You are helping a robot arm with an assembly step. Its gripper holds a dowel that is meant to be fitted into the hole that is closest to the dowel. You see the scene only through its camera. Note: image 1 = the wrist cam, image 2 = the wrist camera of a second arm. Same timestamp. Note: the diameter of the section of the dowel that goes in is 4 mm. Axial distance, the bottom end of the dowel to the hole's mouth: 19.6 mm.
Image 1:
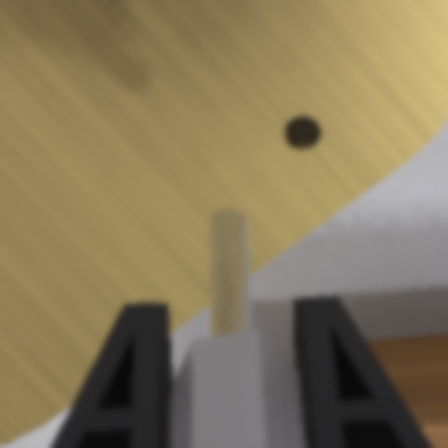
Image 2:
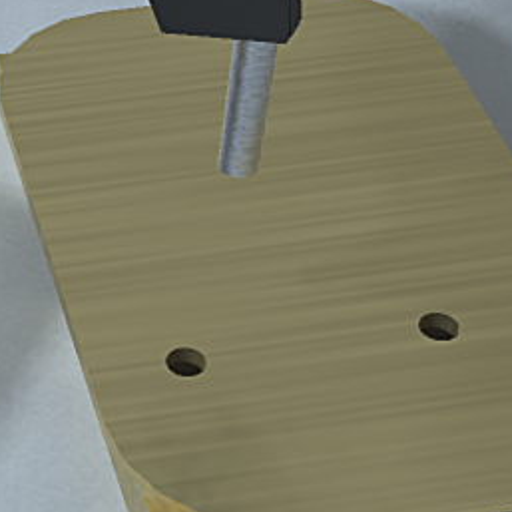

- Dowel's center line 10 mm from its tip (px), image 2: (250, 81)
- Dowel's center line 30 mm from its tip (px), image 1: (235, 406)
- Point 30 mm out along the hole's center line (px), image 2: (215, 130)
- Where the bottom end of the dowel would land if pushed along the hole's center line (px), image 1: (223, 134)
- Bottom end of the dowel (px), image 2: (238, 165)
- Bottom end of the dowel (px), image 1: (227, 225)
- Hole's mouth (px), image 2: (186, 362)
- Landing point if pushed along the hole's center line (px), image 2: (218, 309)
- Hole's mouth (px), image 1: (302, 132)
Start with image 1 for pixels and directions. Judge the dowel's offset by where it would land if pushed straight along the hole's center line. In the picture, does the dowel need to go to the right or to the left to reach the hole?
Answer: It needs to go to the right.
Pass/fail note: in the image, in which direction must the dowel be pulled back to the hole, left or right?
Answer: Right
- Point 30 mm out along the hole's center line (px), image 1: (321, 279)
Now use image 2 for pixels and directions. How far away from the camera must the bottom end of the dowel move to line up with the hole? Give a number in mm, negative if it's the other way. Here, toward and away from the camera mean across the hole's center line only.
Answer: -8.4
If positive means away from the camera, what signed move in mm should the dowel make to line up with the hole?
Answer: -8.4 mm
